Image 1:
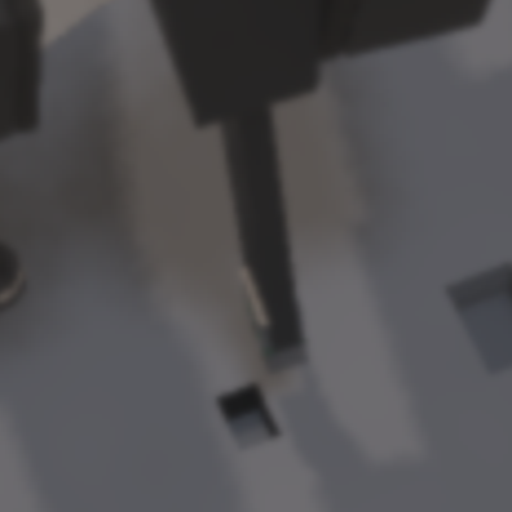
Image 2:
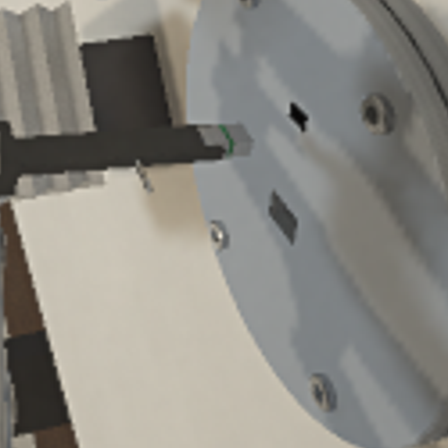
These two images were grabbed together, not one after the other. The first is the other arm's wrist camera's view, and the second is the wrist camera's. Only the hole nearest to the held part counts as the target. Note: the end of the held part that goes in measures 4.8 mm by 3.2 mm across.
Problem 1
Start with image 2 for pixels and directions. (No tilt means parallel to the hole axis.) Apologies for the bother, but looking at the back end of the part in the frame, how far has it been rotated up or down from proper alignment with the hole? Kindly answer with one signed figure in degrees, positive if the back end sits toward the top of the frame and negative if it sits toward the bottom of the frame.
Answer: +5°
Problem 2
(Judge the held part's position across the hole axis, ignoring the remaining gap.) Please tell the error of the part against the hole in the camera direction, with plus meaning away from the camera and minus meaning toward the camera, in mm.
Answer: +1.9 mm
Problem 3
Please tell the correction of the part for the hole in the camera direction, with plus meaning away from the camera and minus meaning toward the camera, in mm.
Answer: -1.9 mm
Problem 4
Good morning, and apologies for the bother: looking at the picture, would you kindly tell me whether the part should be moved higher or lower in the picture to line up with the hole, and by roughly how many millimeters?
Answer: Higher, by 2.2 mm
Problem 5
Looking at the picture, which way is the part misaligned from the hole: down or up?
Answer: Down
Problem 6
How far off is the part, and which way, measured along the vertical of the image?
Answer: 2.2 mm toward the bottom
